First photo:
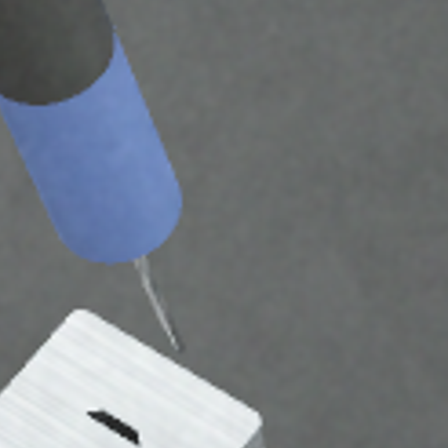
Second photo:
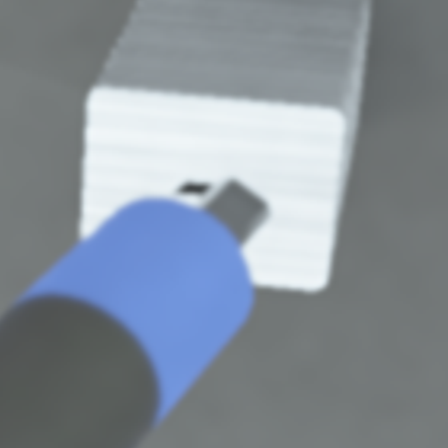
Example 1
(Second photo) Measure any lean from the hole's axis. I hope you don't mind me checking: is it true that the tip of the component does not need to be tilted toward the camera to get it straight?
Yes

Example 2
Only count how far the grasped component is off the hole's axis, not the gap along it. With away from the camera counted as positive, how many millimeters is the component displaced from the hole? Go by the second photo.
-4.7 mm

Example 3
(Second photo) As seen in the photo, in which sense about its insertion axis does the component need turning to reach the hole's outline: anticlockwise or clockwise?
anticlockwise

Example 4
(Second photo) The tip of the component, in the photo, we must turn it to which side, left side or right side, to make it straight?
left

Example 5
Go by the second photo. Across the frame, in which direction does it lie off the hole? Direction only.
right

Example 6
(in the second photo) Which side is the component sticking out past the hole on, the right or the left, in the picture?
right
